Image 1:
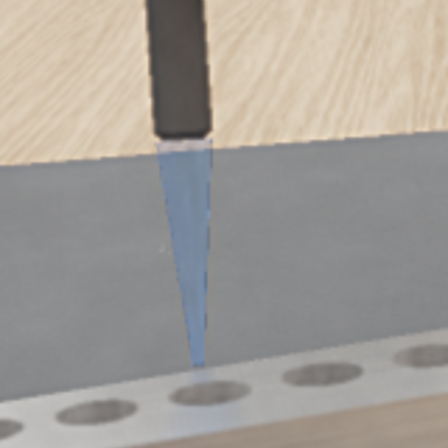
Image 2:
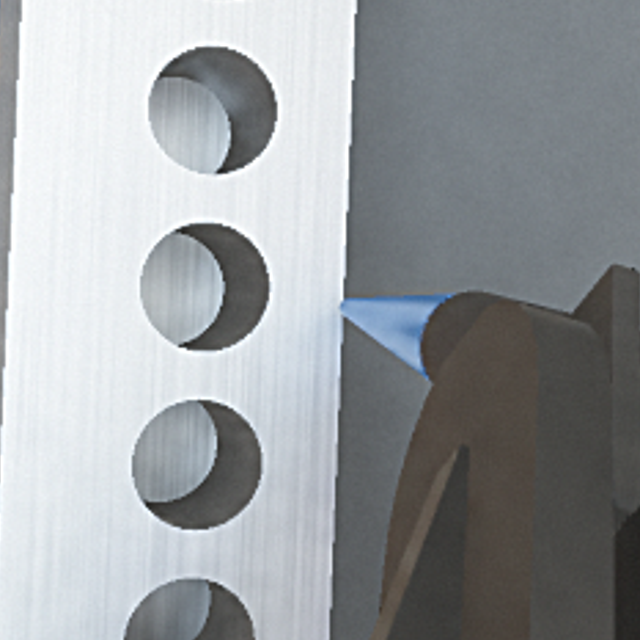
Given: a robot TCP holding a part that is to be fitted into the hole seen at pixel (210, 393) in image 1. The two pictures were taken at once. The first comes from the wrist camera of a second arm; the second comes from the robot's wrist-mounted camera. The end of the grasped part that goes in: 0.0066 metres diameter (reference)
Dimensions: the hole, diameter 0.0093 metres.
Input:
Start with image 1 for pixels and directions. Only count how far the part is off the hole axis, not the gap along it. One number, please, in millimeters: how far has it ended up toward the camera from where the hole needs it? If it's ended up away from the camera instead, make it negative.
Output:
-10.3 mm
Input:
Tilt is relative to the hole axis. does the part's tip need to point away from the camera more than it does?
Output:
yes
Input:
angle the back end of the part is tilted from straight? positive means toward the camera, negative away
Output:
-8°
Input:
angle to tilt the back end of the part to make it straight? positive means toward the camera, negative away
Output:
+8°
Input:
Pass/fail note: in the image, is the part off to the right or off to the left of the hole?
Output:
Off to the left
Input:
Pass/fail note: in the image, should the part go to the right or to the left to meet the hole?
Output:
To the right
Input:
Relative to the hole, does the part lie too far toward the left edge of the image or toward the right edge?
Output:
It lies too far toward the left edge.
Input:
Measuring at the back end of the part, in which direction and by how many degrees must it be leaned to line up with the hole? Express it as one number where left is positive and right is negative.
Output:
+3°
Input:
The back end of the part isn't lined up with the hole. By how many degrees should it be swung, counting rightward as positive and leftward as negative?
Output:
-3°
